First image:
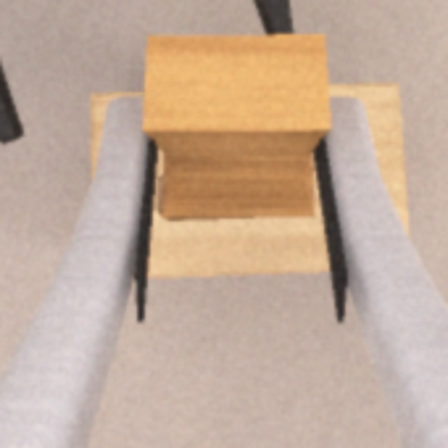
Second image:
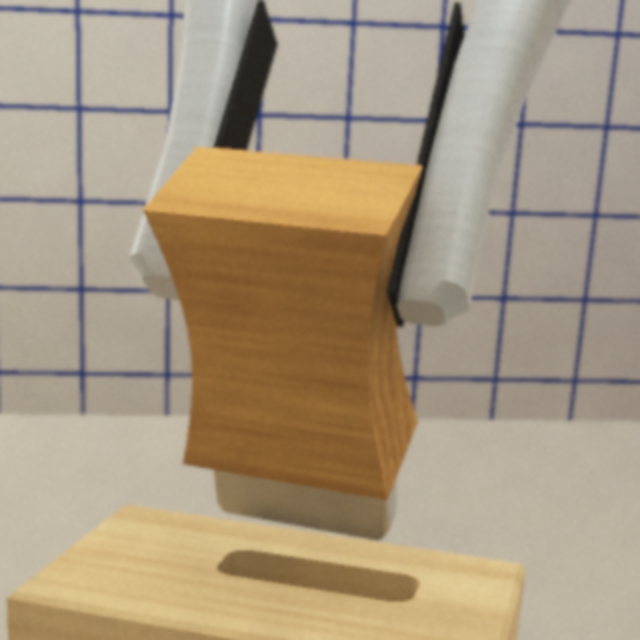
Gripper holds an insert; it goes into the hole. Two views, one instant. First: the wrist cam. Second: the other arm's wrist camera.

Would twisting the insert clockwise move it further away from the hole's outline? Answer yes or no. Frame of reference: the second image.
Yes
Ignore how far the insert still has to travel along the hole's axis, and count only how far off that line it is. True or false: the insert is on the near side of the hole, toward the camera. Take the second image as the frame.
False
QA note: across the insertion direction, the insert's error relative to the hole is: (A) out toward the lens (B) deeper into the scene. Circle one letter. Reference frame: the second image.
B
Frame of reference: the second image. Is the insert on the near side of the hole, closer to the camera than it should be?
No
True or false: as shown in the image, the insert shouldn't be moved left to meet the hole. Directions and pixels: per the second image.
True
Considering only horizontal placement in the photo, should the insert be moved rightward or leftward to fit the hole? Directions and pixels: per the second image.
It should be moved rightward.
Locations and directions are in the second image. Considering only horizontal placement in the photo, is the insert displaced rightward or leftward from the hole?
It's displaced leftward.
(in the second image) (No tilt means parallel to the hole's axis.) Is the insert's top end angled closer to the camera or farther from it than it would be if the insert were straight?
It's angled closer to the camera.
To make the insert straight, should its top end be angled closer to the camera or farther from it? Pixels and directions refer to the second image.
It should be angled farther from the camera.
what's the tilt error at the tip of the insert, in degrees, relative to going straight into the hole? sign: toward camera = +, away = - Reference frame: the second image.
-22°
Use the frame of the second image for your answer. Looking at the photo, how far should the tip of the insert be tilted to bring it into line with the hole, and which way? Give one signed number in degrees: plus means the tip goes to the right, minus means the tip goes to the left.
-5°
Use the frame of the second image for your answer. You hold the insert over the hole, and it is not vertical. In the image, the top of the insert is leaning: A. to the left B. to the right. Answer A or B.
A
